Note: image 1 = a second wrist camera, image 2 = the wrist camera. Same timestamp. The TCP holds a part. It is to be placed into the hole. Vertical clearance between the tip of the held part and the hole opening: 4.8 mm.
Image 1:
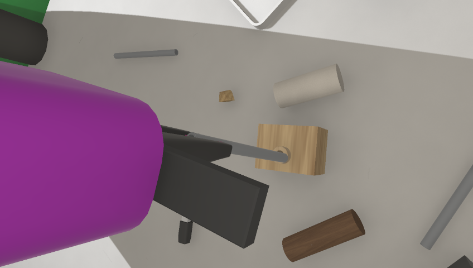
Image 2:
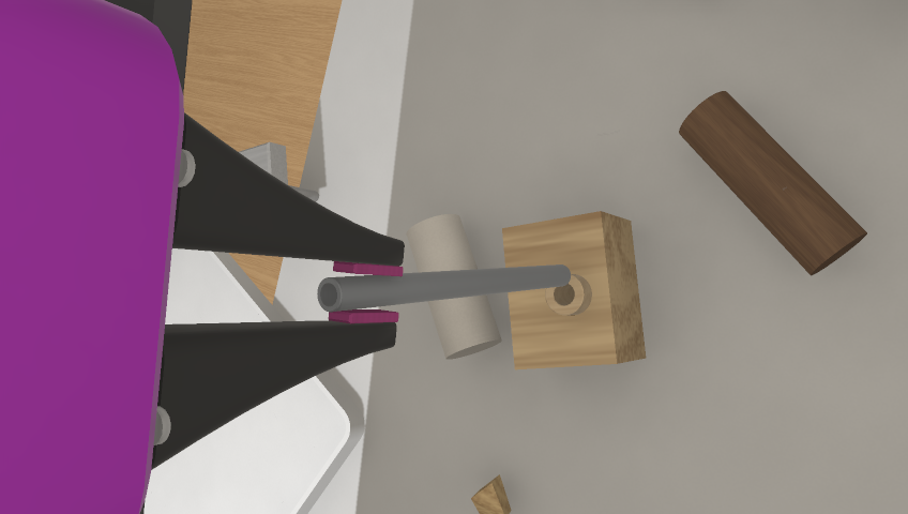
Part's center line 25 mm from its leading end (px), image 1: (268, 154)
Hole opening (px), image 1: (279, 155)
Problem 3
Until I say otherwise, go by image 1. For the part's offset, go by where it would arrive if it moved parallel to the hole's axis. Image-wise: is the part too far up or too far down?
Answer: Too far down
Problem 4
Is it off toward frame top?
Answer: No
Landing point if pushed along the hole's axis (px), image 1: (286, 157)
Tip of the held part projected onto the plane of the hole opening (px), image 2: (566, 276)
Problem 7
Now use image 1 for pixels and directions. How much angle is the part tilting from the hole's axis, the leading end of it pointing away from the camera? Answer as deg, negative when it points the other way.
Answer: -4
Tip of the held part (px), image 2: (560, 275)
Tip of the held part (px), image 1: (283, 157)
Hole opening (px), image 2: (563, 294)
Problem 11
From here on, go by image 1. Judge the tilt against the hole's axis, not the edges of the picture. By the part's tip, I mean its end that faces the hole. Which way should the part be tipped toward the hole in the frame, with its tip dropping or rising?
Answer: rising
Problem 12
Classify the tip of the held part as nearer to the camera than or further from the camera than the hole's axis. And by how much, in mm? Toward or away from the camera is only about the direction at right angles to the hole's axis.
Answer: 6 mm nearer
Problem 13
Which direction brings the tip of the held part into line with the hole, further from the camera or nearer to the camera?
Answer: Further
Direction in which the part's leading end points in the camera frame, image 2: [0.58, -0.03, 0.81]
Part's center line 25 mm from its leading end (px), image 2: (522, 278)
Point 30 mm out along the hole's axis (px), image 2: (523, 292)
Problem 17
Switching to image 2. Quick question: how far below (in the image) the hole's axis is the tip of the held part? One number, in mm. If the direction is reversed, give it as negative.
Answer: -6
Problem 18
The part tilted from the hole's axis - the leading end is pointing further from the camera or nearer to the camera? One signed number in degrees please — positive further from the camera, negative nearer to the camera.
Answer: -3
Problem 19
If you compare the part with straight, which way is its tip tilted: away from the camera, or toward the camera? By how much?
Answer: Toward the camera, 3 degrees
